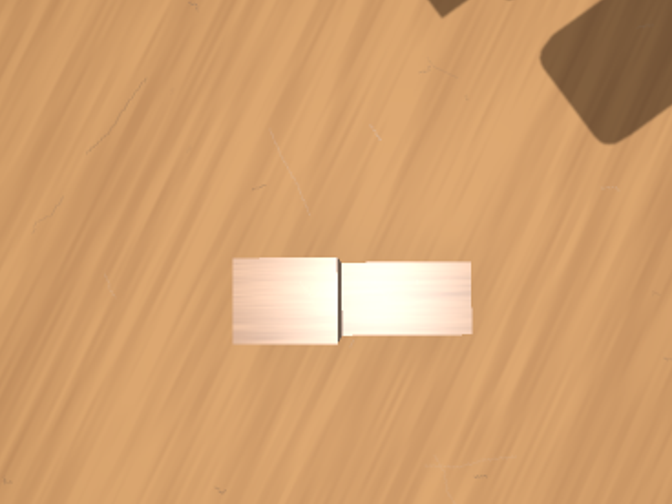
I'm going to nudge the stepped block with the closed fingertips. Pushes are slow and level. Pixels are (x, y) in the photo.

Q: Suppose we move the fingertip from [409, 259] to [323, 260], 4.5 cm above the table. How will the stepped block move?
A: It slides, and turns counterclockwise by about 15° (seen from above).
